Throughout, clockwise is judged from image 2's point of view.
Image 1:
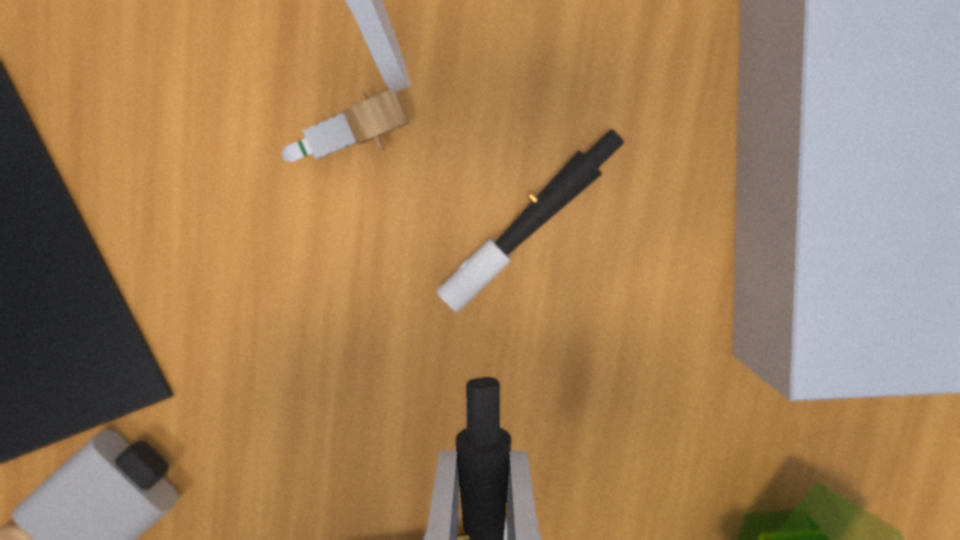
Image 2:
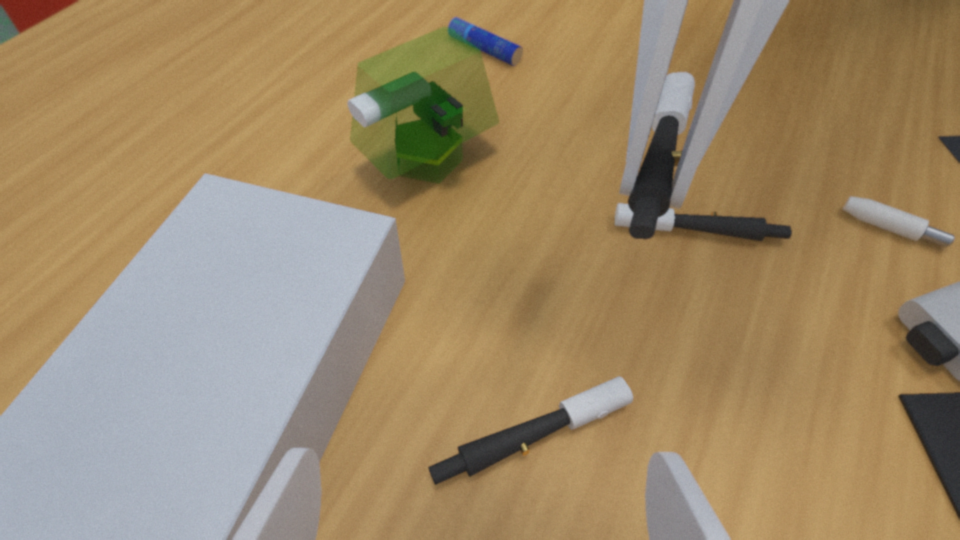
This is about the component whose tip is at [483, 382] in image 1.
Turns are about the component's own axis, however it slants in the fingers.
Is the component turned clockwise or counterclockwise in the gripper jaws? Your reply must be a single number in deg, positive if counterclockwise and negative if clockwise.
18
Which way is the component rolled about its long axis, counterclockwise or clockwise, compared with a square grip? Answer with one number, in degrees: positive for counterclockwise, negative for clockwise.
18
